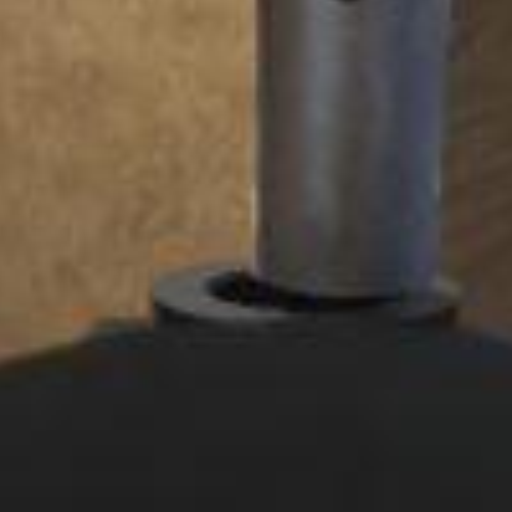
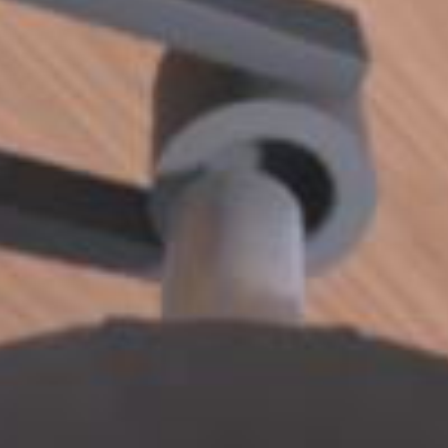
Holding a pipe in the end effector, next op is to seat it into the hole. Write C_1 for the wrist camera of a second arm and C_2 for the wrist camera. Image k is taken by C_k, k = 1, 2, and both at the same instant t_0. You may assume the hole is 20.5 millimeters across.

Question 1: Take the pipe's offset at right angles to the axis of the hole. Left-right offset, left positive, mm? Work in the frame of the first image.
-4.0 mm
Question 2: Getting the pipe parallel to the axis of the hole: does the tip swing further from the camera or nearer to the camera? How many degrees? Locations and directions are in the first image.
Nearer, 2.8°
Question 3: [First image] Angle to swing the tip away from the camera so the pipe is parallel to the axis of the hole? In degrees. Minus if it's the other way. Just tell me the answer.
-2.8
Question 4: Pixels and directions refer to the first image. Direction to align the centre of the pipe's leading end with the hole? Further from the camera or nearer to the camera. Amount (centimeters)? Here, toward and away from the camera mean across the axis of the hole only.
Further, 0.30 cm
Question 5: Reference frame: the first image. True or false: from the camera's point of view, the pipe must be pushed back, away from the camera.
True
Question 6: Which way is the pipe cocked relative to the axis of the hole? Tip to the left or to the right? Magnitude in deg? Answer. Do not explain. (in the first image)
Left, 0.7°
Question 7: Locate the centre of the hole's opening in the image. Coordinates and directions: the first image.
x=304, y=287
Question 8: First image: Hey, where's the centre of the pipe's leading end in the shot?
x=342, y=270
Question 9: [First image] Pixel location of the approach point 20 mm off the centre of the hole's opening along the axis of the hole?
x=307, y=102
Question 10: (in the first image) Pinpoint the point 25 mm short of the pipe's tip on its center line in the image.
x=351, y=33
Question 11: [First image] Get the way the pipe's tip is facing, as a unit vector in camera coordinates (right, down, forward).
[-0.02, 0.96, 0.28]
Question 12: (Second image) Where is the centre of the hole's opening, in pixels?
x=263, y=198
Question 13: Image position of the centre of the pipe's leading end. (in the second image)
x=234, y=224
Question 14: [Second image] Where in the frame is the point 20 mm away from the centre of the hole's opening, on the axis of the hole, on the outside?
x=269, y=283
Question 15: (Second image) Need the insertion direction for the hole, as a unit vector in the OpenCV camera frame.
[0.00, -0.63, 0.77]
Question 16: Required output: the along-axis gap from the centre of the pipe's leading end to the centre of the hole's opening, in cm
0.26 cm
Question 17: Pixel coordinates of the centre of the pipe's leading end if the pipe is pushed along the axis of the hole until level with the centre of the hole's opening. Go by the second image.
x=234, y=213
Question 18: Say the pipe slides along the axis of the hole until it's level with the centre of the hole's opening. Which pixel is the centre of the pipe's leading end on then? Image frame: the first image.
x=342, y=294
